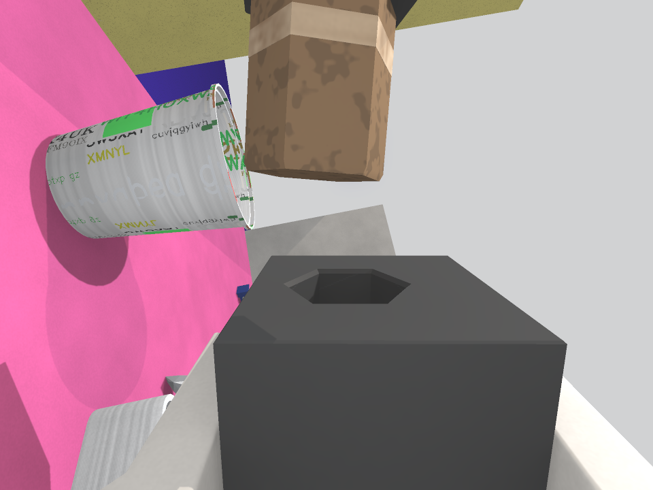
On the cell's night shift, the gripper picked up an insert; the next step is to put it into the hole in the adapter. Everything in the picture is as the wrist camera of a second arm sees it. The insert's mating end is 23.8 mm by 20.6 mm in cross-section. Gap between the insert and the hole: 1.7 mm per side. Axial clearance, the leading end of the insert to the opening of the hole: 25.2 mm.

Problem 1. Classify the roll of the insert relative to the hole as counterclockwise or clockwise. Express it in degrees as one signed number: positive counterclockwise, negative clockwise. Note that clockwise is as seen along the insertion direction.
10

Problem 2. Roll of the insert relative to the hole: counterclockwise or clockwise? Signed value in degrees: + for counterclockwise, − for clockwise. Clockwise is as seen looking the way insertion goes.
10

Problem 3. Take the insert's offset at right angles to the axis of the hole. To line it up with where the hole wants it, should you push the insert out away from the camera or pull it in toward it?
Push out

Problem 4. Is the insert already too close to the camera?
Yes

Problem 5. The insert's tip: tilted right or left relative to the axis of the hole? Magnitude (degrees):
Left, 4°

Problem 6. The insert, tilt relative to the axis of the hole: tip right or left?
Left

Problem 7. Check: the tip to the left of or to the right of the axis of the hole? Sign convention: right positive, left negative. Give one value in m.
-0.0063

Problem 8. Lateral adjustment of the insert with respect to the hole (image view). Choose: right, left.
Right

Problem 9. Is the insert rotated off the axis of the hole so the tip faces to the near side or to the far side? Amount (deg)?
Near side, 6°

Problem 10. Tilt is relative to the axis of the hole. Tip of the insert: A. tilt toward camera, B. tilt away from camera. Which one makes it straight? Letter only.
B

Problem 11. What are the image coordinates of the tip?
x=315, y=176

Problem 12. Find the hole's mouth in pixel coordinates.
x=347, y=283

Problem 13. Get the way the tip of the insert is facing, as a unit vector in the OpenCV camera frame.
[-0.07, 0.99, 0.11]

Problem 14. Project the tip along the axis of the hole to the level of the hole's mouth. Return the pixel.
x=316, y=315
